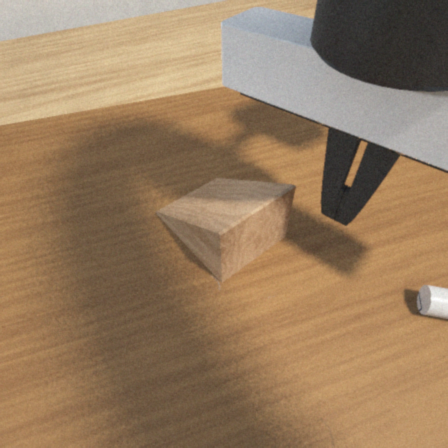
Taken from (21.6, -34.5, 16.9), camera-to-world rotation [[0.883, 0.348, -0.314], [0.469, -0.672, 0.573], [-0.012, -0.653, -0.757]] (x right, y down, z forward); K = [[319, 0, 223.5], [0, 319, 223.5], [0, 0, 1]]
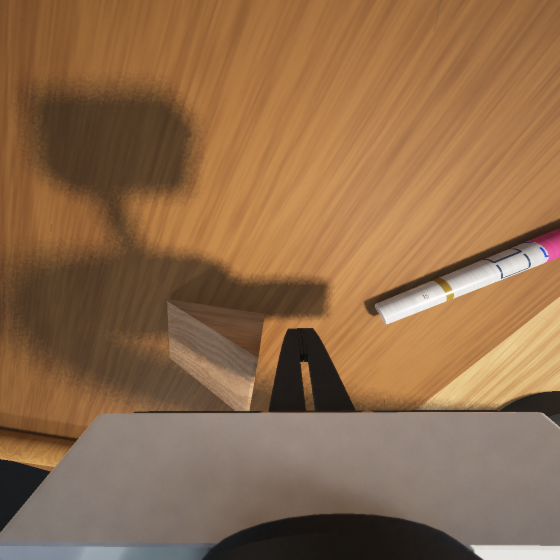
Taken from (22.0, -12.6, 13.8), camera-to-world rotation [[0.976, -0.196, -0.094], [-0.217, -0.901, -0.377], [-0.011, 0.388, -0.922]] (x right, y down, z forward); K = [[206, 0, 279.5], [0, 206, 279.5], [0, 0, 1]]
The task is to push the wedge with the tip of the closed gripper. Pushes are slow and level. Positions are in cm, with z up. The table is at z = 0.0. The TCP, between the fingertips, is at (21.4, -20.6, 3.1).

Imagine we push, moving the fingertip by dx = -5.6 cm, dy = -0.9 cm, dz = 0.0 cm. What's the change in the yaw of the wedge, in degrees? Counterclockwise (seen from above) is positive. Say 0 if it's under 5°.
29

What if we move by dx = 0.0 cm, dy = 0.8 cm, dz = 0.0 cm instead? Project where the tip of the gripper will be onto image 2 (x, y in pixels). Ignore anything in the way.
(297, 320)

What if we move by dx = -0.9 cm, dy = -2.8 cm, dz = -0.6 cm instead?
(294, 359)

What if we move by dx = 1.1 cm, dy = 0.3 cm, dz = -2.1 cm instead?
(312, 306)
